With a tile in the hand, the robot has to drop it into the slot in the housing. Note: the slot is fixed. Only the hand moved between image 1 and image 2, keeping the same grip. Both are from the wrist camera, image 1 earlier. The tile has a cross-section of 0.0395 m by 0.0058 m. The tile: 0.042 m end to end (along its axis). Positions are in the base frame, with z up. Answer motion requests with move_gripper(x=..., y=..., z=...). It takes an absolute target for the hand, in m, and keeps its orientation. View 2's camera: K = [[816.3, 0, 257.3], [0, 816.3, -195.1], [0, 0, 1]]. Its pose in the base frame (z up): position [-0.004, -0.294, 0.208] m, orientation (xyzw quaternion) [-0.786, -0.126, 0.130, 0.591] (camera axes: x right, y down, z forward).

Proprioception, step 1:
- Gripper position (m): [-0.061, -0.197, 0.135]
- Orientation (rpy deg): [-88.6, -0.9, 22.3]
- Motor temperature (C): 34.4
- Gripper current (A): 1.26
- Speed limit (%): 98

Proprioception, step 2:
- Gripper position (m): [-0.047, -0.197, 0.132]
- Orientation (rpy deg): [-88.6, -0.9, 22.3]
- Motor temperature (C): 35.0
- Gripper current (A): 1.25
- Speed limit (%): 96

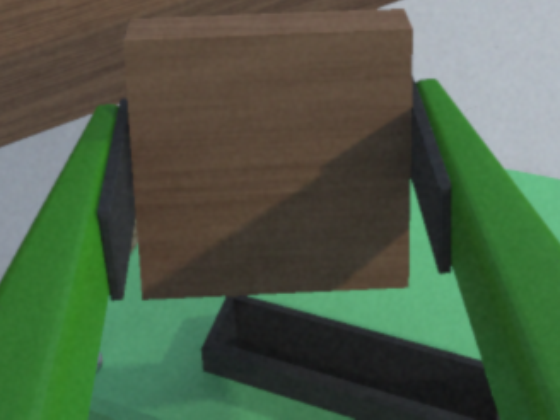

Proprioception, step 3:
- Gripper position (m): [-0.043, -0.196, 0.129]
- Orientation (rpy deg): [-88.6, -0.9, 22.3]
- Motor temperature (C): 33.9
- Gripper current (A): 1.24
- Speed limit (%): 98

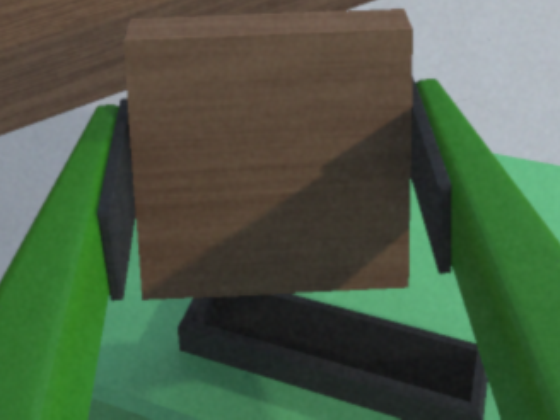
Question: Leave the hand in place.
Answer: move_gripper(x=-0.043, y=-0.196, z=0.129)
